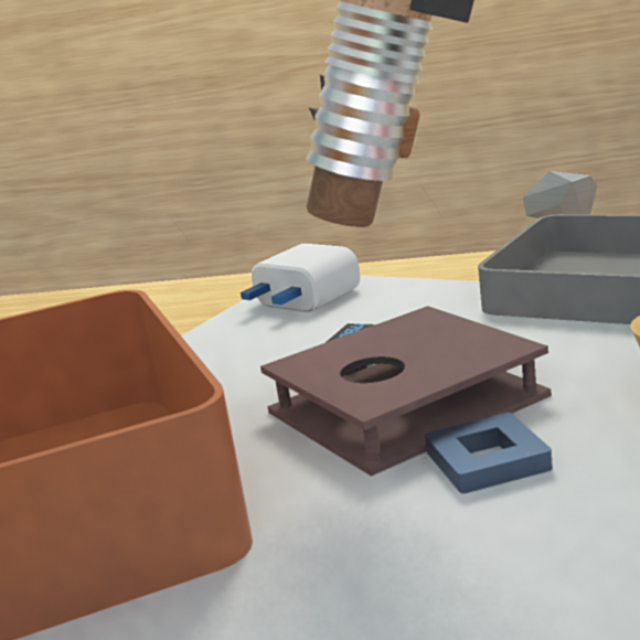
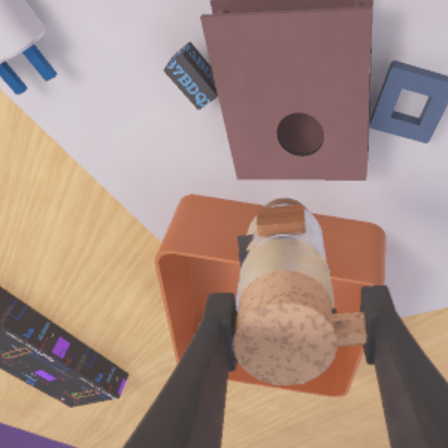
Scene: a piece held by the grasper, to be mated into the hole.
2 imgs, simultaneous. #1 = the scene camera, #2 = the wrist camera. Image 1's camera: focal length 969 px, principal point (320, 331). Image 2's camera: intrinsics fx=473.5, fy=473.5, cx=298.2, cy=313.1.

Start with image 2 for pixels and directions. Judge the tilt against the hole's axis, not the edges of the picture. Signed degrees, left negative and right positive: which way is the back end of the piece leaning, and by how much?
+5°
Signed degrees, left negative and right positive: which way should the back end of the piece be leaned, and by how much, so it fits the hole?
-5°
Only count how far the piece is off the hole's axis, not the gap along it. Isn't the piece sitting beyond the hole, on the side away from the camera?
Yes
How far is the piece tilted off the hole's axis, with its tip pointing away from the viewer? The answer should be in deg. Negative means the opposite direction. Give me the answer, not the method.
20
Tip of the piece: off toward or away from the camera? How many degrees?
Away, 20°
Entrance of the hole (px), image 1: (372, 369)
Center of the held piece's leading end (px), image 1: (339, 216)
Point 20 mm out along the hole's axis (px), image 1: (365, 319)
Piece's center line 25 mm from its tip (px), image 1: (355, 146)
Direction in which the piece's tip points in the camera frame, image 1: [-0.21, 0.92, 0.33]
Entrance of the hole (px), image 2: (300, 135)
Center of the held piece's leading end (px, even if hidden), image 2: (284, 222)
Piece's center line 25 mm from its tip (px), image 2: (284, 248)
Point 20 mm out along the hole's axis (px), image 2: (295, 158)
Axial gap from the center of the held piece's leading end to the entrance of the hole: 60.4 mm
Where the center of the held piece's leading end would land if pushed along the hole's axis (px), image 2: (301, 144)
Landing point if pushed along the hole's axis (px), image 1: (361, 374)
